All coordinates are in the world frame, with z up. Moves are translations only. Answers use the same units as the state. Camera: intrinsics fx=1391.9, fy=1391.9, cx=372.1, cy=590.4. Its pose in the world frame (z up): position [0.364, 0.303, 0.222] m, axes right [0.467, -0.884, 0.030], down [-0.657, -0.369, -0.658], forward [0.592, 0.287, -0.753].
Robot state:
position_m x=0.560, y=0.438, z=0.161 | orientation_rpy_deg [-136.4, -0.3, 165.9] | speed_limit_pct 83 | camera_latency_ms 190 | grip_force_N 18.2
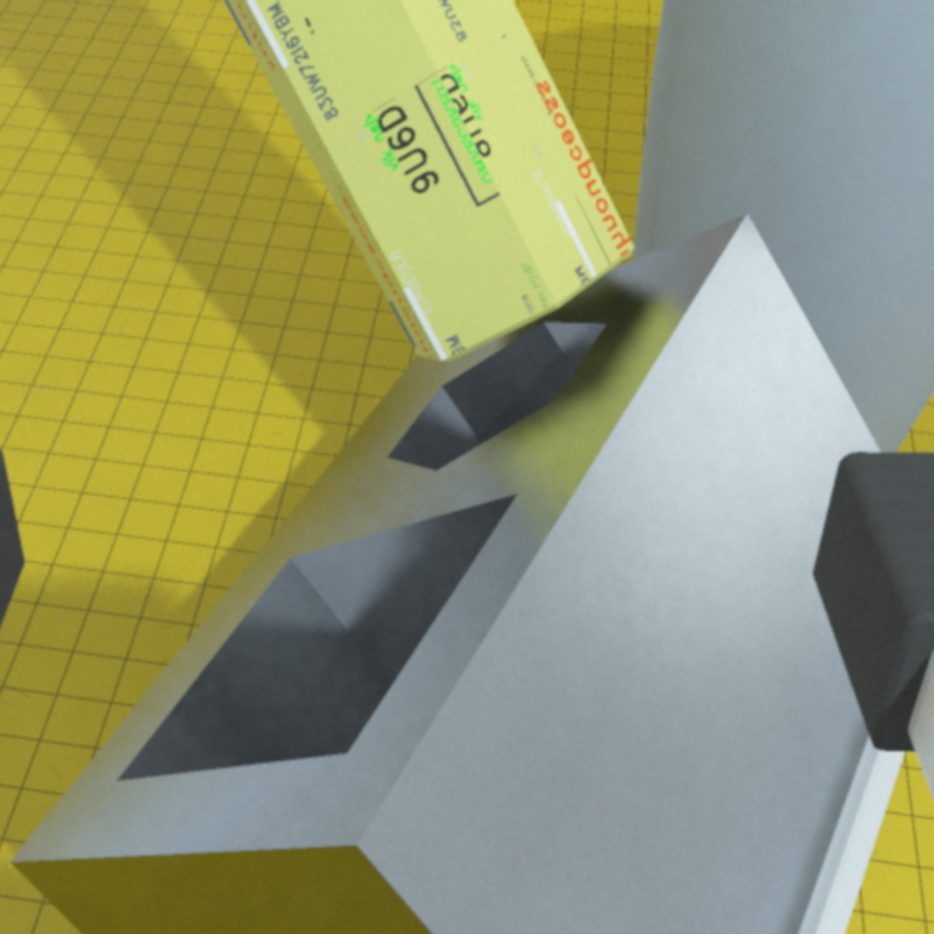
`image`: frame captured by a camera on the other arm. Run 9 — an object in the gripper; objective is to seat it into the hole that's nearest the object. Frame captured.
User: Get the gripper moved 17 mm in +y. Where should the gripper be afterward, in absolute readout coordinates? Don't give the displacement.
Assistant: x=0.560, y=0.455, z=0.161
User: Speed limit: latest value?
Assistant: 83%
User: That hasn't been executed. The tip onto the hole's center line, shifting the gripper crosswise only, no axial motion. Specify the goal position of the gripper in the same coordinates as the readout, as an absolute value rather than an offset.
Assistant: x=0.543, y=0.439, z=0.160
